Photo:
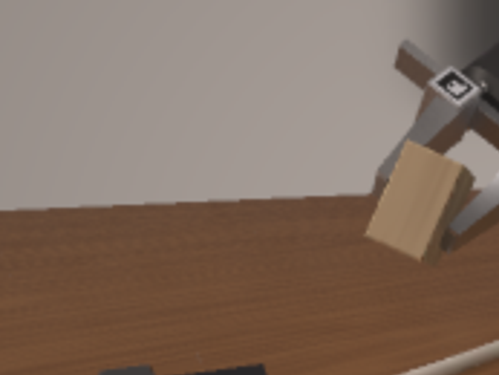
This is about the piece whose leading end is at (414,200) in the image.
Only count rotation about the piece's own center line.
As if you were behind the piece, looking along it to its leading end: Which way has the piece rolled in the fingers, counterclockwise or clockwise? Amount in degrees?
Clockwise, 14°
